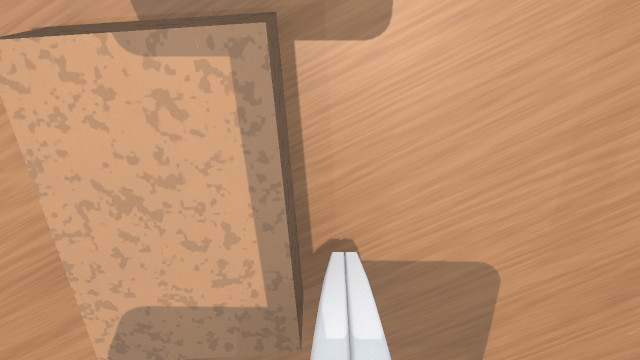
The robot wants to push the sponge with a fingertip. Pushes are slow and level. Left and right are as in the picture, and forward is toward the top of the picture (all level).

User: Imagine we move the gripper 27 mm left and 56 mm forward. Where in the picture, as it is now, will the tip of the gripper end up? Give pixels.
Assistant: (255, 103)

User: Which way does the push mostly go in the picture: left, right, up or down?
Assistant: up

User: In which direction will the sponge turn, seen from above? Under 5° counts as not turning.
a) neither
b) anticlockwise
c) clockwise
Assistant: b
